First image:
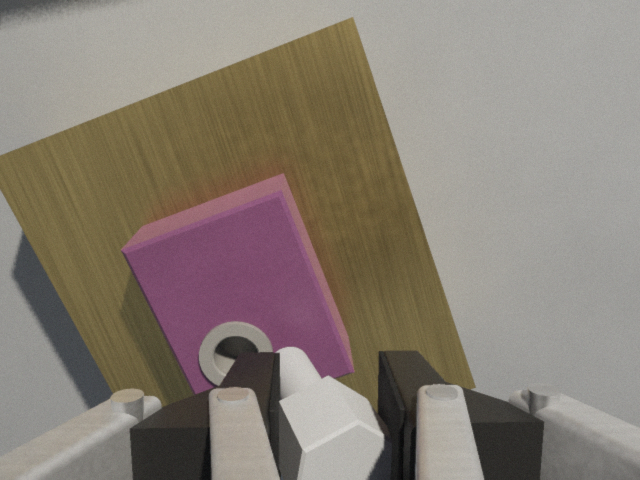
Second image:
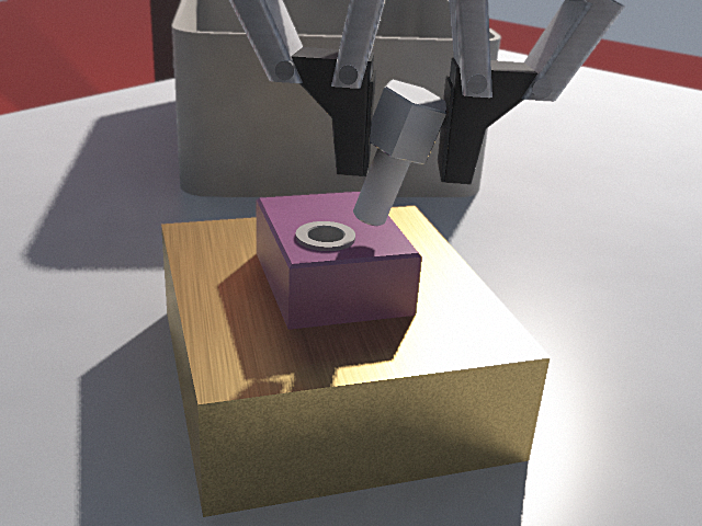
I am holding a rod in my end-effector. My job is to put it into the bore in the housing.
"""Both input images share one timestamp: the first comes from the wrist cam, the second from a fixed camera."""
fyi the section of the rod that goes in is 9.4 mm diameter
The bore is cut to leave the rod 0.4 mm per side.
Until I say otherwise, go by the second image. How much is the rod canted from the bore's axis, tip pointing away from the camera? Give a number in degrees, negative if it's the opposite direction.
+1

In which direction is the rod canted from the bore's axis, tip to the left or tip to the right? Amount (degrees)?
Left, 17 deg

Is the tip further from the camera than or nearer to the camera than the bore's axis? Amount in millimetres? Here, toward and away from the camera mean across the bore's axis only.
Further, 0.3 mm

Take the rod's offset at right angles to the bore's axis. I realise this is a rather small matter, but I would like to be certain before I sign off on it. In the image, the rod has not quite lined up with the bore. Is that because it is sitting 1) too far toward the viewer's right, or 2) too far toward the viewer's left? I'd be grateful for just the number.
1

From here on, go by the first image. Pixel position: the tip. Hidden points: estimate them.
[286, 365]

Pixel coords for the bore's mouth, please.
[236, 357]

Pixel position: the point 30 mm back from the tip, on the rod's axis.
[334, 449]

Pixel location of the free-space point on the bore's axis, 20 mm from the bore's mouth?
[225, 409]

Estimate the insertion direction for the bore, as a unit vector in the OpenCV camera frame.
[-0.03, -0.30, 0.95]

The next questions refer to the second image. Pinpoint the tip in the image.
[368, 218]

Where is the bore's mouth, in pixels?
[325, 233]

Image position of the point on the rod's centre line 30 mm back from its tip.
[409, 118]

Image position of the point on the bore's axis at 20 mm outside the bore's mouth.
[328, 165]

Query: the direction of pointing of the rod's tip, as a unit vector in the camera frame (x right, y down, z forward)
[-0.34, 0.83, 0.45]

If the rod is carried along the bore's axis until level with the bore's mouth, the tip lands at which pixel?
[367, 235]

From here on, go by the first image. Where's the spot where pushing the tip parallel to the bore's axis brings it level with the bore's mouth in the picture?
[287, 353]

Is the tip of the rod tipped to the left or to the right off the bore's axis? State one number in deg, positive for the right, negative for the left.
-17

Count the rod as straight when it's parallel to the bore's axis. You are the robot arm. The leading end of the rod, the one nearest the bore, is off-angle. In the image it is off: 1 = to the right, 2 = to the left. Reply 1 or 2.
2

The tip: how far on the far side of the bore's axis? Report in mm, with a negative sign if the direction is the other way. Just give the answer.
-2.4

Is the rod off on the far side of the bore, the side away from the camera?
No
